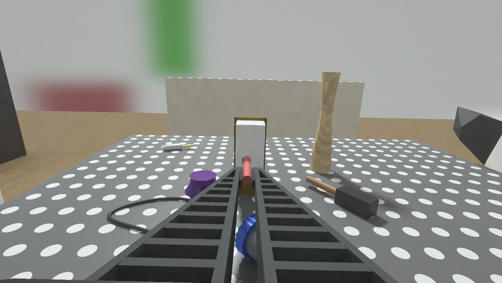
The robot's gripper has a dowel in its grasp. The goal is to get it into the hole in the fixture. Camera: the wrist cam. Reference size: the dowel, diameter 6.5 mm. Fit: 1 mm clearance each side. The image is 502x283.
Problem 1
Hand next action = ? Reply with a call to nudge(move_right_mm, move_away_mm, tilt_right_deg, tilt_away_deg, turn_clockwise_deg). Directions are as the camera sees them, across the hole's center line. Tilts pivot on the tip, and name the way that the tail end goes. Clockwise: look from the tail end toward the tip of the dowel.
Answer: nudge(-0.6, 4.0, -1, 0, 0)
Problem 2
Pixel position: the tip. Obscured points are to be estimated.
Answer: (247,159)
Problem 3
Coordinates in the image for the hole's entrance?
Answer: (246,161)
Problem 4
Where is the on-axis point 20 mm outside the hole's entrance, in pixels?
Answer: (245,169)
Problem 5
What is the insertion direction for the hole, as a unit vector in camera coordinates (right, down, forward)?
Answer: [0.01, -0.28, 0.96]
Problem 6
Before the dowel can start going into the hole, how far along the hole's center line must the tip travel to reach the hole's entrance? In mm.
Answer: Can't tell exactly at this size: probably 0 to 14 mm. A closer look would settle it.
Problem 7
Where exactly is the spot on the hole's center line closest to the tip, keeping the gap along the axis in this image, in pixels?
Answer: (246,164)
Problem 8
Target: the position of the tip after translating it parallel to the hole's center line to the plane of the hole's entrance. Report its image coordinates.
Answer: (247,156)
